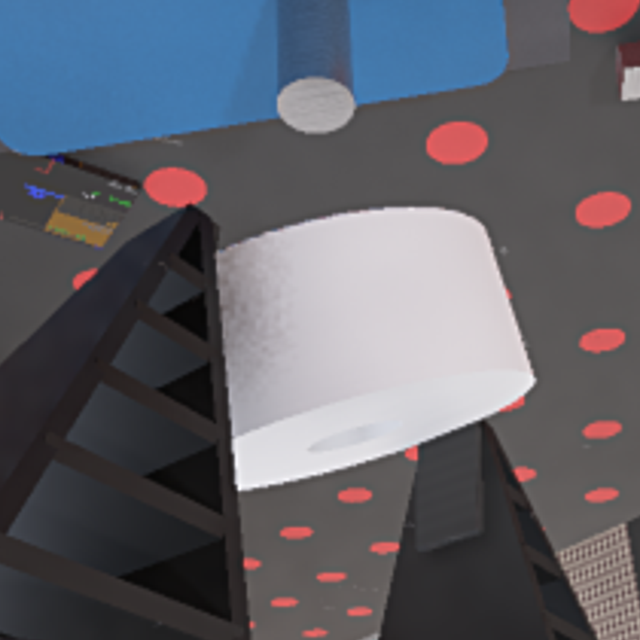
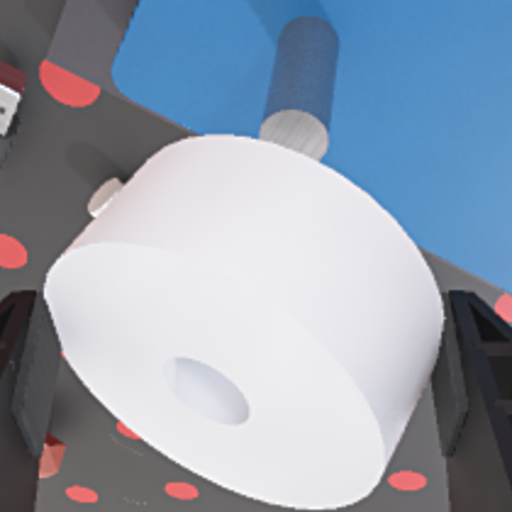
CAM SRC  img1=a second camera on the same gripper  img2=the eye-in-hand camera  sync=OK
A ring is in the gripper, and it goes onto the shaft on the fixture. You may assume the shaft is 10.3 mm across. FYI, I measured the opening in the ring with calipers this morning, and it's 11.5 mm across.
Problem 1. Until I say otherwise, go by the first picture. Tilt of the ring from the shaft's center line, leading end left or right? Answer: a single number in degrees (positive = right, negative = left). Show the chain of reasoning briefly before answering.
Leading end at (312, 289)
10 mm back along its center line: (334, 368)
If it were straight, that would be at (313, 362)
The difference has a component of 20.9 px right
At about 8.66 px/mm, that's 20.9 / 8.66 = 2.4 mm
Its tail end leans asin(2.4 / 10) = 14° that way, so its leading end points left
=> -14
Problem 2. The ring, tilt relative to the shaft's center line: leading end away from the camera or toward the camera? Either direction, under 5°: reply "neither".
Toward
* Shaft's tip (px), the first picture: (316, 106)
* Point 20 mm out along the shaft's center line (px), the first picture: (319, 228)
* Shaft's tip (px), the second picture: (293, 139)
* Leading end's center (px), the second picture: (278, 283)
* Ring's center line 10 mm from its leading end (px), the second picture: (241, 339)
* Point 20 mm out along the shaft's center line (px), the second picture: (278, 234)
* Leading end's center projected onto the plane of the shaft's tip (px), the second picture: (301, 137)
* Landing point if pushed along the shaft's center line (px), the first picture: (307, 103)
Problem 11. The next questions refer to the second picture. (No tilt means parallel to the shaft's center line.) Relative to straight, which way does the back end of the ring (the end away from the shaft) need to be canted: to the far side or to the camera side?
Camera side
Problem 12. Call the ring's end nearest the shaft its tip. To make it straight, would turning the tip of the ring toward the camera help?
No
